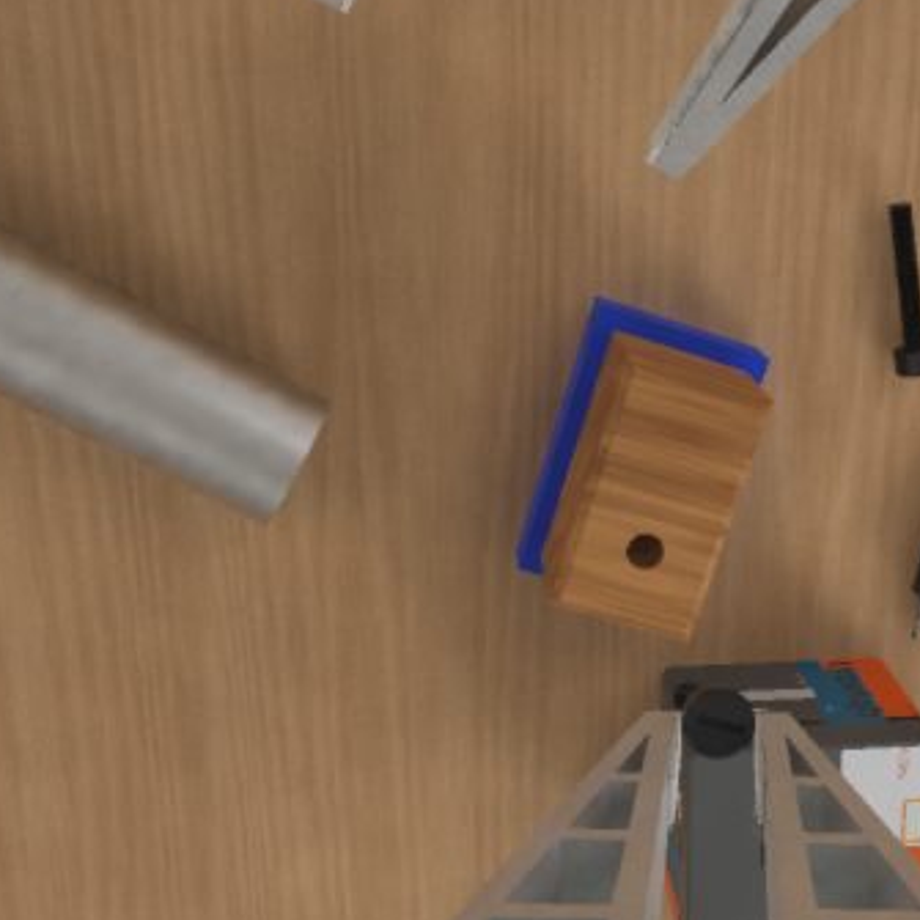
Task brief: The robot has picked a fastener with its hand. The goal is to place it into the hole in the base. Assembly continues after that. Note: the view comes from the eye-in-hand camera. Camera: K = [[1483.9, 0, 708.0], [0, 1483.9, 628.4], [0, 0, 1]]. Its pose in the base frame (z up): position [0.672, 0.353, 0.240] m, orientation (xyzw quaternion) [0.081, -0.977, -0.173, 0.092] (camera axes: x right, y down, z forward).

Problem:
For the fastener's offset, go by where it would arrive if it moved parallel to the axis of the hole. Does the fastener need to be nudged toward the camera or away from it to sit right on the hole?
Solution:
Toward it
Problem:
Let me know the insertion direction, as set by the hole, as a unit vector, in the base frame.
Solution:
[0.00, 0.00, -1.00]
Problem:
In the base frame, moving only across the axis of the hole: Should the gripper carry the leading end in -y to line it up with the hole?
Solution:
Yes
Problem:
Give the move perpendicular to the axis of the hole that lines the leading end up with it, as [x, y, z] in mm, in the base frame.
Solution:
[1.8, -5.5, 0.0]
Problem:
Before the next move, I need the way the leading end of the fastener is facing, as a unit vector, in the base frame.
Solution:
[-0.07, 0.29, -0.95]
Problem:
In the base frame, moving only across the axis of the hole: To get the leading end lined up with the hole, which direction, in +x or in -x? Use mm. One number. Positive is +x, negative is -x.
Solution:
1.8
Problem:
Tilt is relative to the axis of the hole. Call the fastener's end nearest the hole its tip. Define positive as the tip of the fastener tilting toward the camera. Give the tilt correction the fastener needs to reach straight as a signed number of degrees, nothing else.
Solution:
17
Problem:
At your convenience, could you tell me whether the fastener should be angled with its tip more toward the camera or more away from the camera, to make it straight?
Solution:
Toward
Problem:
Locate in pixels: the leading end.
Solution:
(689,697)
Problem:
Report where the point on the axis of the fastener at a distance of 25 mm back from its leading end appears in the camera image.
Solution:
(717,721)
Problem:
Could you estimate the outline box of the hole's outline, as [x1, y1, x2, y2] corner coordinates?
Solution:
[626, 533, 664, 569]
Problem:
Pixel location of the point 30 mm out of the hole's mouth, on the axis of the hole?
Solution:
(671,623)
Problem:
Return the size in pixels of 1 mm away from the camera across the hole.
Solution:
6.5
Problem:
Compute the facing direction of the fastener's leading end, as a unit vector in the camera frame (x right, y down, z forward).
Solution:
[-0.13, -0.06, 0.99]
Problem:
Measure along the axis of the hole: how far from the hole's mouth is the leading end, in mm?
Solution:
40.9 mm
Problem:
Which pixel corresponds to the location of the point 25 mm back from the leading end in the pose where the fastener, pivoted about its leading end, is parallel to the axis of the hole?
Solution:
(721,789)
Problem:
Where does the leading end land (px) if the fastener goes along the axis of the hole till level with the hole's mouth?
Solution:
(650,588)
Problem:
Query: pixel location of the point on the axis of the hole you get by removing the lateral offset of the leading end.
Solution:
(683,654)
